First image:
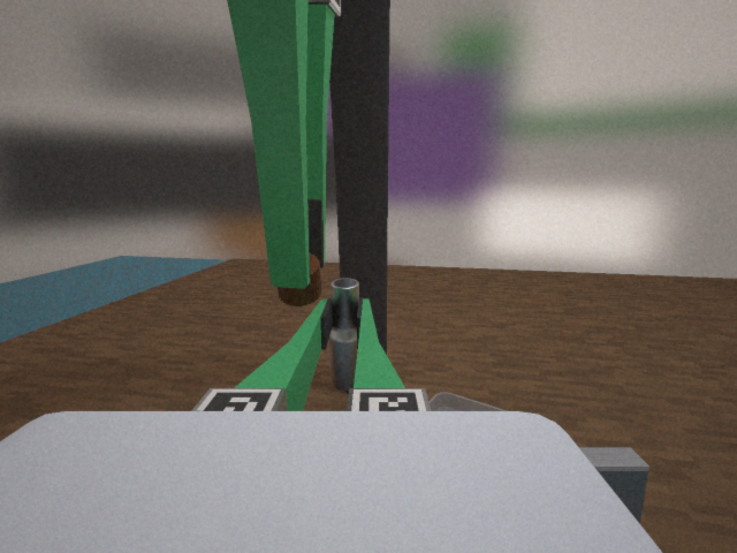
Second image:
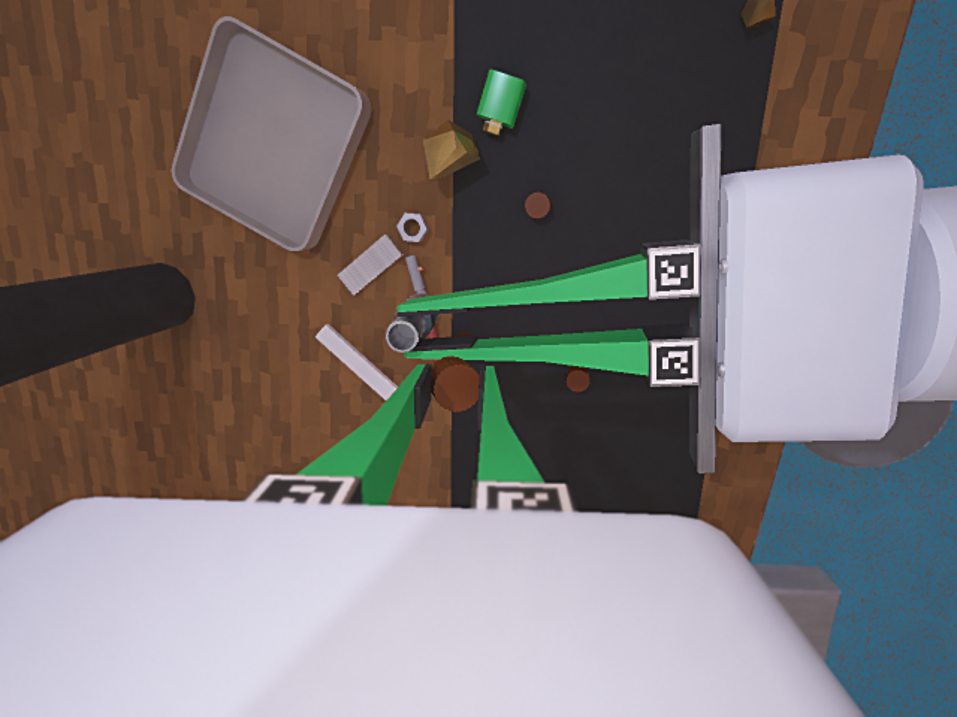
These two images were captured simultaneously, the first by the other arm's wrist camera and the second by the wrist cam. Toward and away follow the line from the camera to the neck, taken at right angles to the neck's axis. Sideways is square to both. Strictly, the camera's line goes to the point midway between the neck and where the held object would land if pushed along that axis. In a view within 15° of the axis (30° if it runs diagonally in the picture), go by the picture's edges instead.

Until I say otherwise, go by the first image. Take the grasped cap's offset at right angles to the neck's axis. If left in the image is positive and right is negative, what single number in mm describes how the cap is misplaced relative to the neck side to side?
+18.8 mm

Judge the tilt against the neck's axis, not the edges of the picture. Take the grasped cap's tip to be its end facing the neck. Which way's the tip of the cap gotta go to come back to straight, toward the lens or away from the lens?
Toward

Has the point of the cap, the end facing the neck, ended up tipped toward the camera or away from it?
Away from it

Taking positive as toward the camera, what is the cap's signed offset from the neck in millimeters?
+13.7 mm
